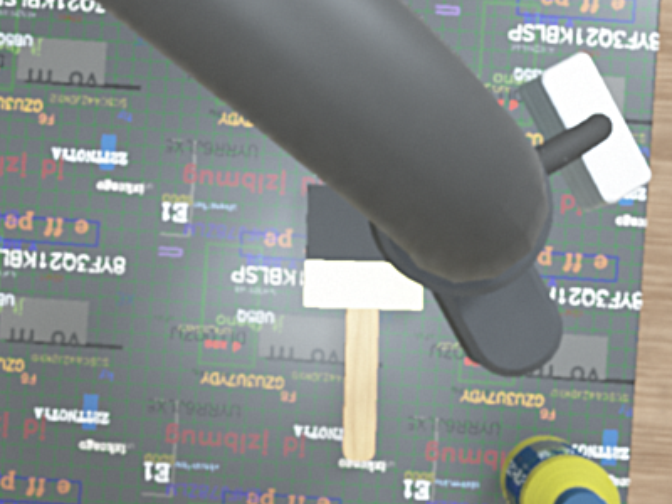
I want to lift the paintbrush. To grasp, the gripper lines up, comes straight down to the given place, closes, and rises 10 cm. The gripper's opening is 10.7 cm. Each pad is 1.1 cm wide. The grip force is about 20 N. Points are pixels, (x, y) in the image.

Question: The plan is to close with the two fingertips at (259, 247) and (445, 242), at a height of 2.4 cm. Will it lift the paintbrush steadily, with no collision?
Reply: No.
